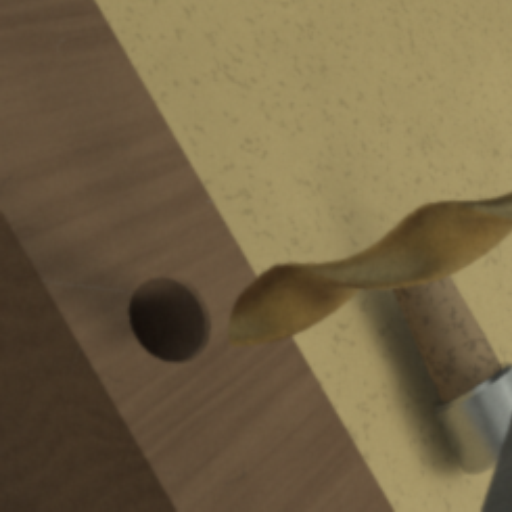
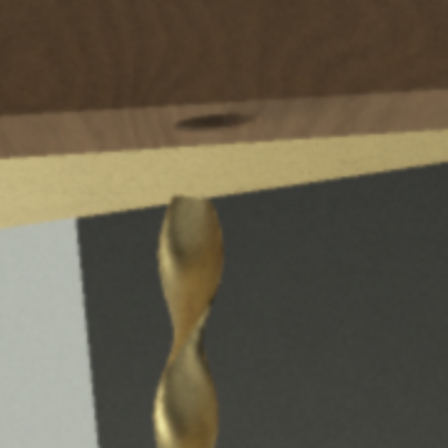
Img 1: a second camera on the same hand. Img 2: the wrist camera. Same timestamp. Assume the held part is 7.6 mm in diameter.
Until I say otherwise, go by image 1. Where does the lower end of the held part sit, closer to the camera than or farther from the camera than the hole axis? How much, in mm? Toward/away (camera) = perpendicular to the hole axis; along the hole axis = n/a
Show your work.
Image 1: leading end at (244, 315), hole at (171, 317)
Image 2: leading end at (193, 200), hole at (218, 123)
Let g be the gap along the axis, d the offset away from image 1's camera, and s the offset downward in image 1
s ≈ 3.8 mm
In image 1 it looks 5.9 mm out along the axis: 0.72 g + 0.7 d - 0.01 s = 5.9
In image 2 it looks 8.5 mm out along the axis: 0.98 g + 0.19 d - 0.02 s = 8.5
Solving: g = 8.9 mm, d = -0.6 mm
So: 0.6 mm closer

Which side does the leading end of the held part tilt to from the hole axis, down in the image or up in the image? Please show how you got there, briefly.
Leading end at (244, 315)
30 mm back along its center line: (482, 221)
If it were straight, that would be at (465, 188)
The difference has a component of 37.7 px down in the image
At about 10.08 px/mm, that's 37.7 / 10.08 = 3.7 mm
Its back end leans asin(3.7 / 30) = 7° that way, so its leading end points up in the image
So: Up

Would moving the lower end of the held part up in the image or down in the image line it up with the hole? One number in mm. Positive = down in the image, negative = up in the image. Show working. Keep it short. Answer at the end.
Leading end at (244, 315), hole at (171, 317)
Gap along the axis ≈ 8.8 mm
Pushed straight in, it lands at (184, 350)
Its miss has a component of 35.2 px down in the image
Scale that way ≈ 9.18 px/mm
Offset = 35.2 / 9.18 = 3.8 mm
So: -3.8
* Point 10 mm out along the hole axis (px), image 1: (238, 277)
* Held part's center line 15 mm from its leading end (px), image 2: (189, 329)
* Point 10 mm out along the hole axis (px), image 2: (226, 208)
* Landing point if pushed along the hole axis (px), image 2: (185, 124)
